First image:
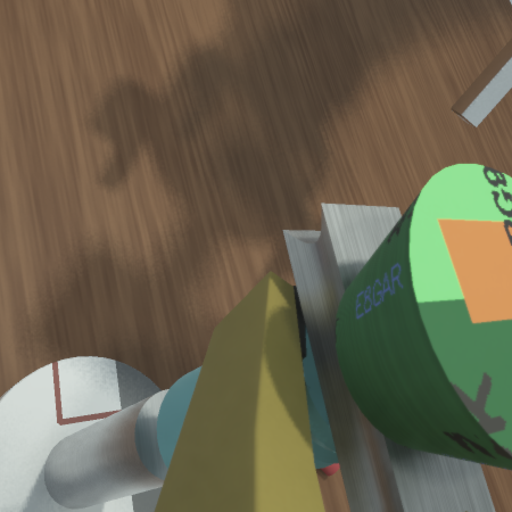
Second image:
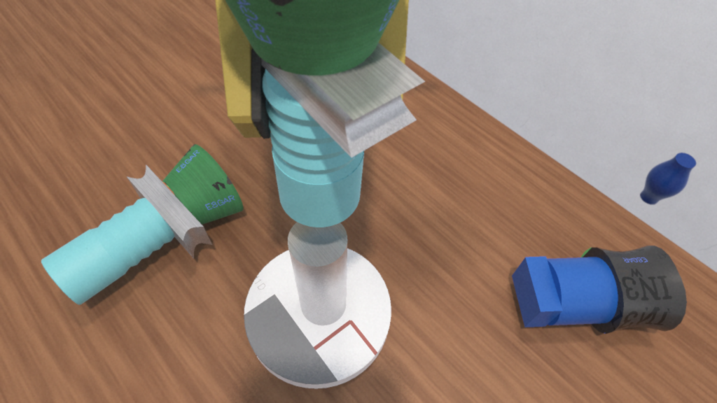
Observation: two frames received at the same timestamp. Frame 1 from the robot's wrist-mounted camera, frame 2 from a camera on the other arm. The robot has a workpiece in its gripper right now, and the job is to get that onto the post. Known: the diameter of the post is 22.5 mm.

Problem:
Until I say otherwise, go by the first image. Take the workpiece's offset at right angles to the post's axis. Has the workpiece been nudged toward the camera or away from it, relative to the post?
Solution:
Toward it
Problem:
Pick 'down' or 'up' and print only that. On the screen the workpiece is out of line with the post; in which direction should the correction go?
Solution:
up
